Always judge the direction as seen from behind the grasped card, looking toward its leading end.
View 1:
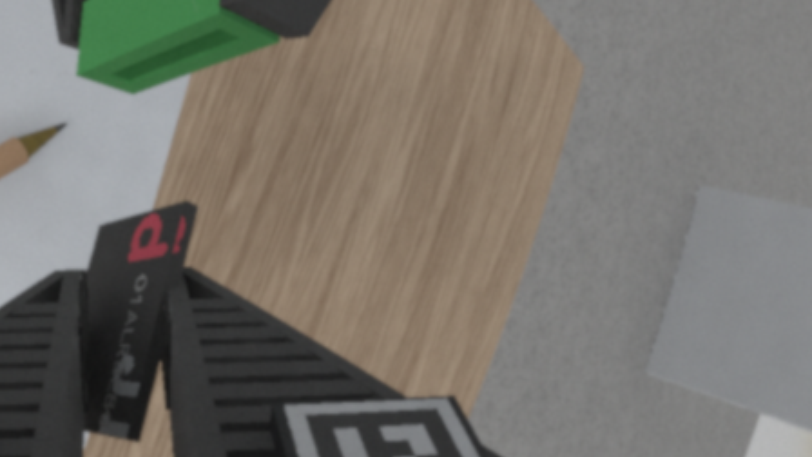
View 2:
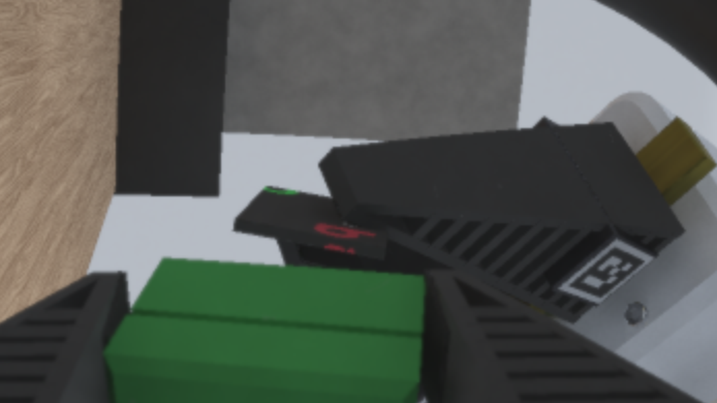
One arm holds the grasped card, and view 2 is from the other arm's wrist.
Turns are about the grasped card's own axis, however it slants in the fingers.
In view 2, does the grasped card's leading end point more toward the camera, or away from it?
toward
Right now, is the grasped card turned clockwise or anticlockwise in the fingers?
clockwise
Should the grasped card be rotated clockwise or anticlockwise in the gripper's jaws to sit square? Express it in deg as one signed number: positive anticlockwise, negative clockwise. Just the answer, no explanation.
31
